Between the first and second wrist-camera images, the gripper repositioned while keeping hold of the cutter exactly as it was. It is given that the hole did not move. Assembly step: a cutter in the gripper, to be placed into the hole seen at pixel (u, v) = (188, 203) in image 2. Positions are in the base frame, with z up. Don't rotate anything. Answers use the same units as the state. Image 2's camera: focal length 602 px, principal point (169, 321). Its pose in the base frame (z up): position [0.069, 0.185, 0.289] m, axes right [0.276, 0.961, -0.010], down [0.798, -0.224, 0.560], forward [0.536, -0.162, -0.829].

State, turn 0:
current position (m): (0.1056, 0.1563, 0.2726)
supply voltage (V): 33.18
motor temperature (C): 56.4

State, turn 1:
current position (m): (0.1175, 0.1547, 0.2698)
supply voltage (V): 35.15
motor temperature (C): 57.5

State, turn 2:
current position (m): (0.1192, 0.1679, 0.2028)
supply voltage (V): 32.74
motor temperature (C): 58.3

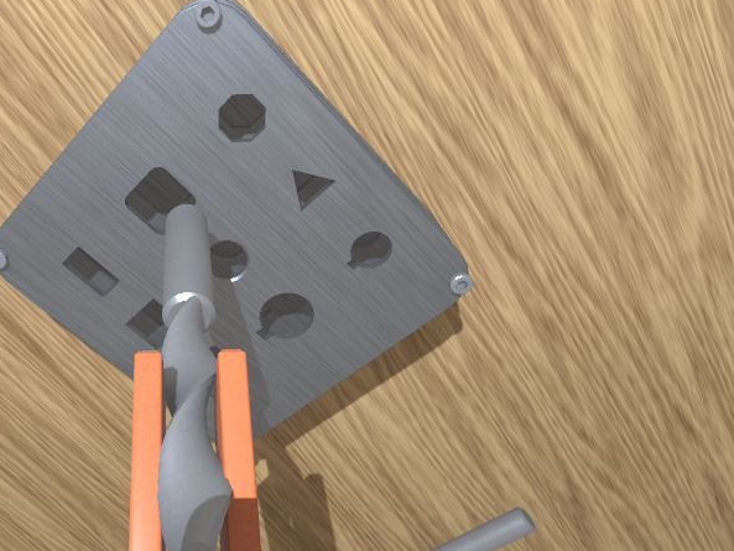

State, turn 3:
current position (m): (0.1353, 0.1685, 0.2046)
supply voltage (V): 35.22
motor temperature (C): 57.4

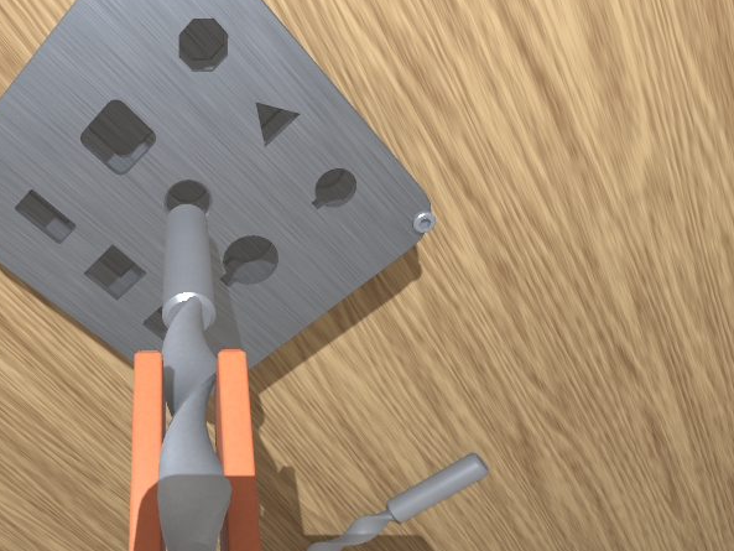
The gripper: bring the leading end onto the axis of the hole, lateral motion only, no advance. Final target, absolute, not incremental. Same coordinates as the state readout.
(0.1355, 0.1692, 0.2046)
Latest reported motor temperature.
57.4 C
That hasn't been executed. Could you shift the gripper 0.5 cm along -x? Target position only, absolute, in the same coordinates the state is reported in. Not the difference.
(0.1303, 0.1685, 0.2046)
